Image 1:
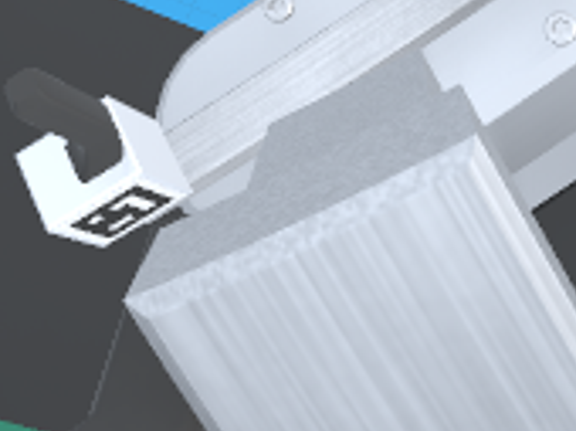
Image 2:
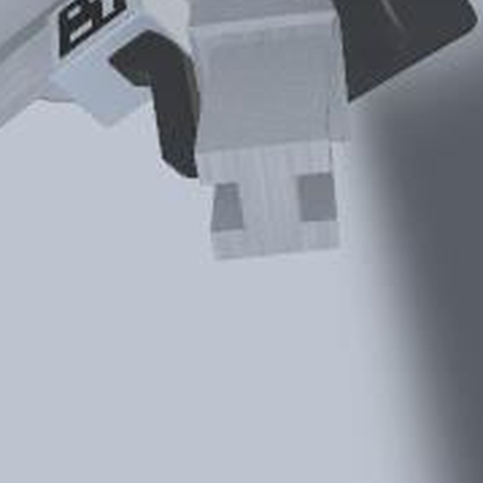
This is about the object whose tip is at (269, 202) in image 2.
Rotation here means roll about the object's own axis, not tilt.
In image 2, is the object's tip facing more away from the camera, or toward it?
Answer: toward
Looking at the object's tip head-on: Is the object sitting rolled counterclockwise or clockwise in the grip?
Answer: clockwise
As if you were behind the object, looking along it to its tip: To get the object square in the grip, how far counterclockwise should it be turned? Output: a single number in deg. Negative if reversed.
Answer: -27.7
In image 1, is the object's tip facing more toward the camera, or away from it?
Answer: away
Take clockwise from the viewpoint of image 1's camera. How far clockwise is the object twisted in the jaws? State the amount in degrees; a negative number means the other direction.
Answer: -27.7
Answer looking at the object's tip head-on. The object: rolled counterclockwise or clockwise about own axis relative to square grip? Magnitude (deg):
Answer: clockwise, 27.7°
